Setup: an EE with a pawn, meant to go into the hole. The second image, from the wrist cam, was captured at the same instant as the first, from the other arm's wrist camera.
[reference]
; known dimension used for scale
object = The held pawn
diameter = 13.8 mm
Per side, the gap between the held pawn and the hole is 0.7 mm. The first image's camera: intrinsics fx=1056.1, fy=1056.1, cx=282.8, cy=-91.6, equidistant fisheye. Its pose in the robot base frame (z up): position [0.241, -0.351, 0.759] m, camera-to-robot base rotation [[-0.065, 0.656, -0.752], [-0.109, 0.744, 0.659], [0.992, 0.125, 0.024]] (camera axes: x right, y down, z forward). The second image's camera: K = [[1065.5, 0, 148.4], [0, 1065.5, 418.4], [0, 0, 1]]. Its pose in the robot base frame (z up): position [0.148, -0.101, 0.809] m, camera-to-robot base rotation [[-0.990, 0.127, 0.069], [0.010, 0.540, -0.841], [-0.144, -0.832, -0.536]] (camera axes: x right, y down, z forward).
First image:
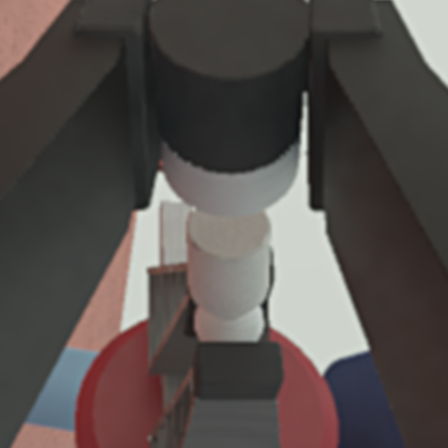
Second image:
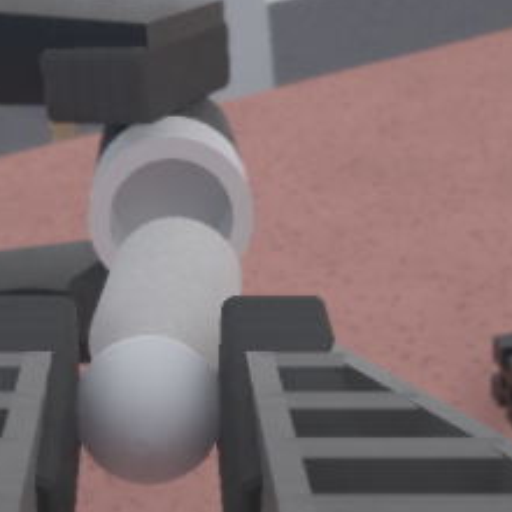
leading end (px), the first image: (228, 224)
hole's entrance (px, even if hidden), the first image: (230, 159)
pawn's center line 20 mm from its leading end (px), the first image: (228, 293)
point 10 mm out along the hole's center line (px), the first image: (230, 196)
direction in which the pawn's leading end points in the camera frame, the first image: [0.04, -0.81, -0.58]
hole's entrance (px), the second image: (171, 220)
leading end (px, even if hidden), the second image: (176, 278)
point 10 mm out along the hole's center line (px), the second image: (172, 247)
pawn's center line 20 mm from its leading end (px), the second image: (159, 359)
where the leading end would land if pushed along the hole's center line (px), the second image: (173, 222)
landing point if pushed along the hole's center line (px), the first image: (228, 157)
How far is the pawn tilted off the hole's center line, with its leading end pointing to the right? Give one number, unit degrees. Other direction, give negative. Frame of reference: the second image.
6
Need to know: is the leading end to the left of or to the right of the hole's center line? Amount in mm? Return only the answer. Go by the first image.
0.3 mm left
